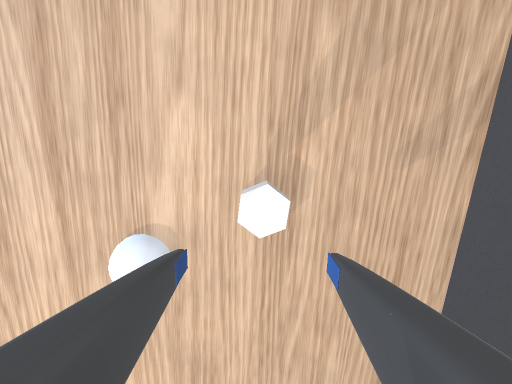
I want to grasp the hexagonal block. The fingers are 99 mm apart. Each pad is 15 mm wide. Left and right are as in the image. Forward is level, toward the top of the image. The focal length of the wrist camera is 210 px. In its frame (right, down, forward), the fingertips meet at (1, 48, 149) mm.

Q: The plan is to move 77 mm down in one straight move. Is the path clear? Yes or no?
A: No

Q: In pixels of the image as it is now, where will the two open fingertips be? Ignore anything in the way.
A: (211, 222) and (304, 224)

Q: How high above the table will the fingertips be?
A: -14 mm

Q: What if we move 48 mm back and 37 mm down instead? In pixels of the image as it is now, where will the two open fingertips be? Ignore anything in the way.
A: (203, 287) and (311, 290)

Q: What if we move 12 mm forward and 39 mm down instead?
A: (201, 224) and (314, 226)

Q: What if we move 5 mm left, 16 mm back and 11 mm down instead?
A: (187, 270) and (314, 273)

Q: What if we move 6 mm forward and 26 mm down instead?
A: (197, 236) and (317, 239)
